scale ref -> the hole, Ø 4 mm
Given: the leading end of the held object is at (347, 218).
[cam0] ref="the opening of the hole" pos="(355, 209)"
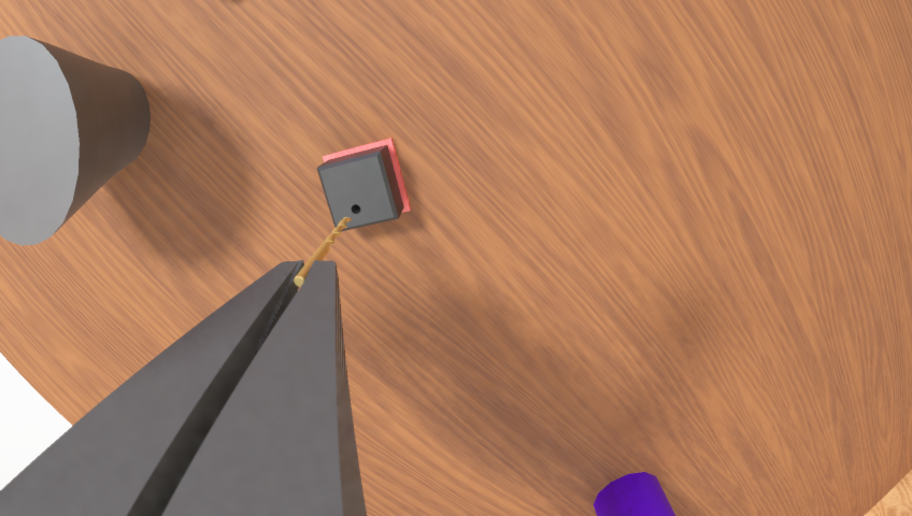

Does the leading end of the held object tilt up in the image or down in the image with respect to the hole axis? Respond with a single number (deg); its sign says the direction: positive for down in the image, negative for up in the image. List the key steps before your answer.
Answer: Leading end at (347, 218)
50 mm back along its center line: (303, 276)
If it were straight, that would be at (303, 276)
The difference has a component of 0.0 px down in the image
At about 3.4 px/mm, that's 0.0 / 3.4 = 0.0 mm
Its back end leans asin(0.0 / 50) = 0° that way
Answer: 0
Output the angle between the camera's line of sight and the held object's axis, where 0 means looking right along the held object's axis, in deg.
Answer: 23 degrees
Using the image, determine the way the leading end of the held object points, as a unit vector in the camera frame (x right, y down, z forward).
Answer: [0.03, -0.38, 0.92]
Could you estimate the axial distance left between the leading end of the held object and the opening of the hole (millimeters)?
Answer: 14.4 mm
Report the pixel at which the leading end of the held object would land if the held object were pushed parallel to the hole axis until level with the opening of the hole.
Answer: (356, 207)
